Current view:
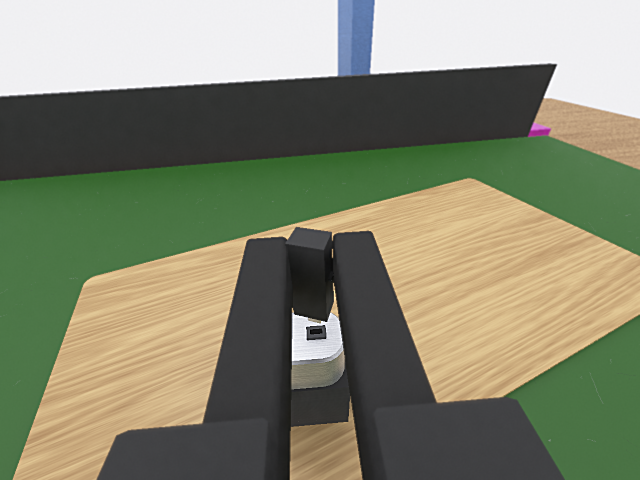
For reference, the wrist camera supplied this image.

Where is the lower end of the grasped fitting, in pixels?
(315, 319)
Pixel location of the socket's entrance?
(316, 331)
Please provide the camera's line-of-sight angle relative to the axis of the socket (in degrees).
34.7
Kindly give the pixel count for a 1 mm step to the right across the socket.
2.0
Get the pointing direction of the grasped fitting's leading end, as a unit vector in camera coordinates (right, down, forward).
[0.04, 0.80, 0.60]
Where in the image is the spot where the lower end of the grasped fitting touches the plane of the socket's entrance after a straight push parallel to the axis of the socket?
(317, 351)
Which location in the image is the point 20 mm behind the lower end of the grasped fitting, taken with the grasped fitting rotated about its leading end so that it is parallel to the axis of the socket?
(312, 286)
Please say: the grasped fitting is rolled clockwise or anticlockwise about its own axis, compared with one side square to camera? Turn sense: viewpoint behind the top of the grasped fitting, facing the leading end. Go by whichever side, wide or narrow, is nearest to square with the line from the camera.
clockwise
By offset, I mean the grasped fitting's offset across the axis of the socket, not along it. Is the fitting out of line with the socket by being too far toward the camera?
Yes
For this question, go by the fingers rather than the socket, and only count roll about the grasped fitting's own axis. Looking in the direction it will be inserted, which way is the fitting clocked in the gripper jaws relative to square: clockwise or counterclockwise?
Clockwise
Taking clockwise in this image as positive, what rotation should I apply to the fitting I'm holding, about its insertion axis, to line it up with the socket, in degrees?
-20.6°
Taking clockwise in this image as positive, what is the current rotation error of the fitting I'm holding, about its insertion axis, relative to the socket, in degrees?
+20.6°
